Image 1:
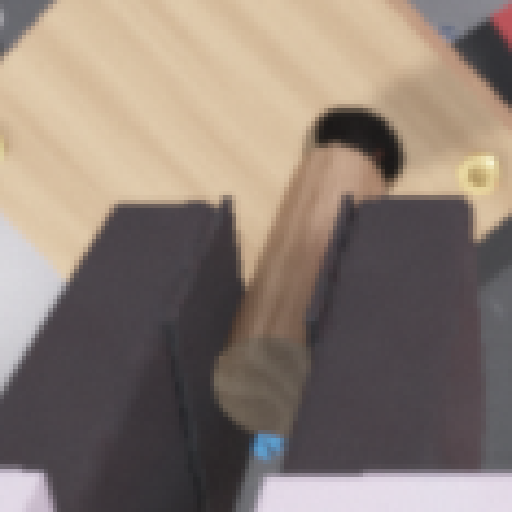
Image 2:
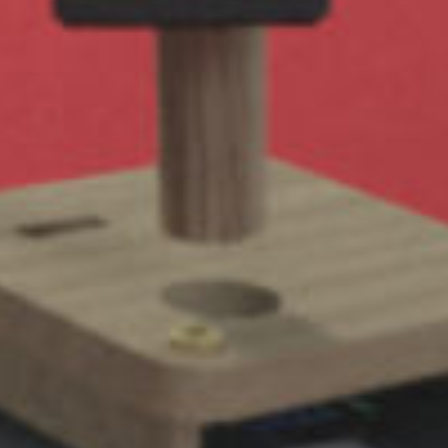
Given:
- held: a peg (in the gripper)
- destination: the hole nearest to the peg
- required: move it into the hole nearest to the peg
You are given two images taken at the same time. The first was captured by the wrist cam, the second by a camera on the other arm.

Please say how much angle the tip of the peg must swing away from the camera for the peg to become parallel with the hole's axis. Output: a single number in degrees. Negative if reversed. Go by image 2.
-6

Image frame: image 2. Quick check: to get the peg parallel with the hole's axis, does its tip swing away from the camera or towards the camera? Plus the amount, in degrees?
towards, 6°

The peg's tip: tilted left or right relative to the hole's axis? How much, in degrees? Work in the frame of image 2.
right, 4°

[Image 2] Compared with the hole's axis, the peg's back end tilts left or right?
left

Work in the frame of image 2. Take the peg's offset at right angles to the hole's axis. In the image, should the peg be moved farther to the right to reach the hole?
Yes

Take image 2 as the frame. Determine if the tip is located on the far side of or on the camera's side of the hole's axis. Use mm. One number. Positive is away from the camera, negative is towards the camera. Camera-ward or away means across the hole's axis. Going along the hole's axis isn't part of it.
0.1
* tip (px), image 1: (336, 189)
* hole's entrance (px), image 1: (353, 155)
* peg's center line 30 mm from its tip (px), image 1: (290, 335)
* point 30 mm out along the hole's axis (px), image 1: (271, 266)
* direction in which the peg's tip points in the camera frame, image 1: [-0.01, -0.38, 0.93]
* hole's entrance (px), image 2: (221, 298)
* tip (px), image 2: (212, 223)
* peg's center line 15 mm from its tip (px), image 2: (210, 67)
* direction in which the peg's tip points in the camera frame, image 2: [0.06, 0.87, 0.49]
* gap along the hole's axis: 7.1 mm
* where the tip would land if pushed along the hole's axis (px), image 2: (207, 297)
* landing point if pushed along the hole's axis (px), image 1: (353, 166)
